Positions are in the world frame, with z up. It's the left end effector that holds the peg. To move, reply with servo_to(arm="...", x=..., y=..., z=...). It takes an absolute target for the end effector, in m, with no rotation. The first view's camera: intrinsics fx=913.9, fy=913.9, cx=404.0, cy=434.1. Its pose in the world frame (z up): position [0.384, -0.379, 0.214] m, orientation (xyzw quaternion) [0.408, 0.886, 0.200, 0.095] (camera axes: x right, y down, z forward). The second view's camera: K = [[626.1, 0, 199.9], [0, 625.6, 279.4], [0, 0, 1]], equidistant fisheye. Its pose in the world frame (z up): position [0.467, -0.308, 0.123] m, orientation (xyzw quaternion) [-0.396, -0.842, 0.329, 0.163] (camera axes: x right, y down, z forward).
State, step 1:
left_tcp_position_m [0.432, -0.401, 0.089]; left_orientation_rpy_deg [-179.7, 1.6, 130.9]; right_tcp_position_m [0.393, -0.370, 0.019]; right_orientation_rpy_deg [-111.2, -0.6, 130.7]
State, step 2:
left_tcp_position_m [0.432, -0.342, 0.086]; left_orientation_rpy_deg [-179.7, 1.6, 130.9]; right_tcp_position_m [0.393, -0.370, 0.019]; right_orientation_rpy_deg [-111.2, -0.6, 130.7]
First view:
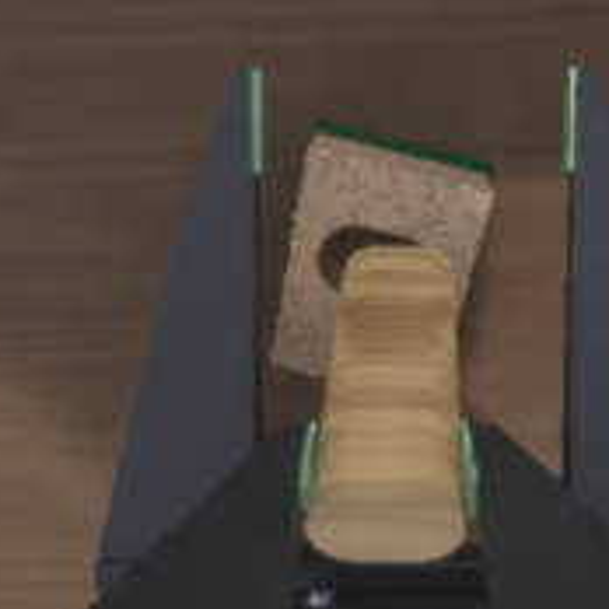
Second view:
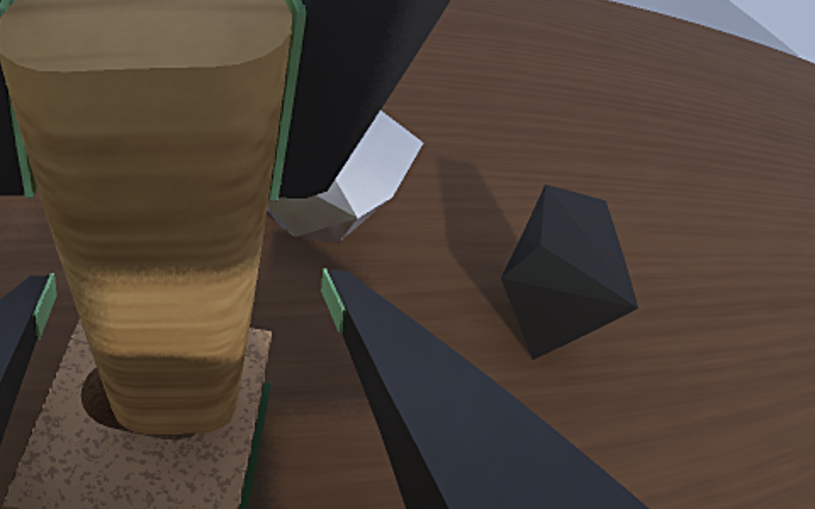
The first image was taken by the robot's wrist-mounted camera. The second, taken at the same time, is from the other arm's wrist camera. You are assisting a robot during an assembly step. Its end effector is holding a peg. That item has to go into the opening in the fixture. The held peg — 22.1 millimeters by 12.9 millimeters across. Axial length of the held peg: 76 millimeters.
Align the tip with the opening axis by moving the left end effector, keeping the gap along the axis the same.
servo_to(arm="left", x=0.434, y=-0.347, z=0.086)
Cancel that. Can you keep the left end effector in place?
servo_to(arm="left", x=0.432, y=-0.342, z=0.086)
